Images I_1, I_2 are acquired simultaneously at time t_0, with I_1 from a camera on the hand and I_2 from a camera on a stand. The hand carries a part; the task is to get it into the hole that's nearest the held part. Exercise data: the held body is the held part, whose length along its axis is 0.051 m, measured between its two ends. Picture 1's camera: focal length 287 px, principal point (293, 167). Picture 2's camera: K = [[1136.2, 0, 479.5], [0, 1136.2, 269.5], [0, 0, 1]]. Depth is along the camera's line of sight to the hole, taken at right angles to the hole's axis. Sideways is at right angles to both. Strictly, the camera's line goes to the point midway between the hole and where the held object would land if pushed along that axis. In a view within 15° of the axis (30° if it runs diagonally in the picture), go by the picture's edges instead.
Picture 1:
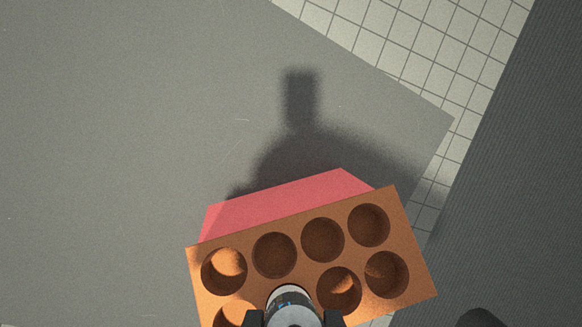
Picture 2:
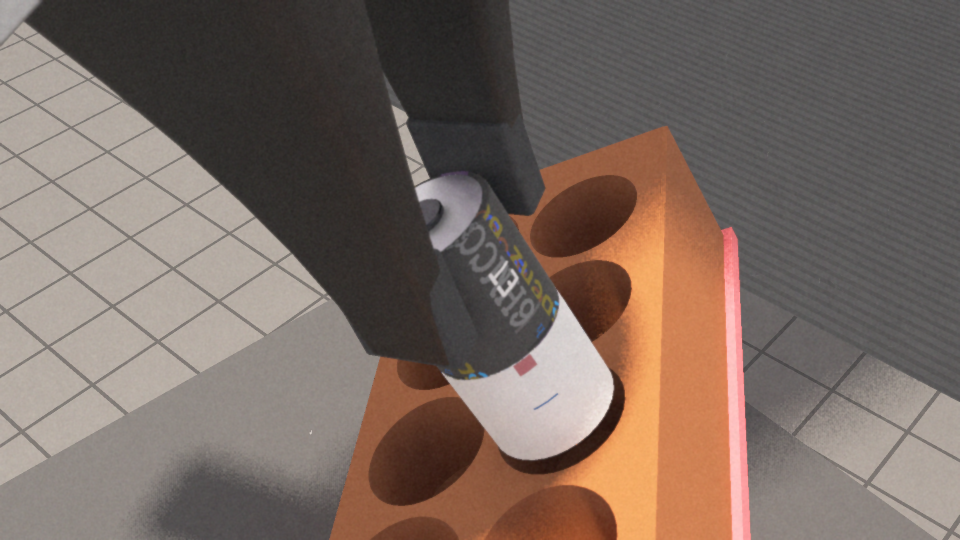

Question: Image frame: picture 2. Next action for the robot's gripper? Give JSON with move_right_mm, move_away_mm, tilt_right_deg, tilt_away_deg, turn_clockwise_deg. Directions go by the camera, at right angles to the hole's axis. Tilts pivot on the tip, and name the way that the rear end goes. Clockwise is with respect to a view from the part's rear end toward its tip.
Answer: {"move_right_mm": 0.0, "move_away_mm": 0.1, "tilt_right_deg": 0, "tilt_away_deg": 0, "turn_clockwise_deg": 0}
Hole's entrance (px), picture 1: (289, 308)
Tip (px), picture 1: (289, 309)
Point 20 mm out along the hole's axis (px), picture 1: (290, 316)
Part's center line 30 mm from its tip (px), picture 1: (292, 323)
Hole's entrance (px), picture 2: (559, 416)
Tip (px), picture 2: (552, 406)
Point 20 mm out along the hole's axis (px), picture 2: (512, 349)
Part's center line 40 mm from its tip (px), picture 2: (450, 262)
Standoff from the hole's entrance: 3.2 mm
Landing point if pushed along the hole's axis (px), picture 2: (559, 416)
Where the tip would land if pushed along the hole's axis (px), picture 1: (289, 308)
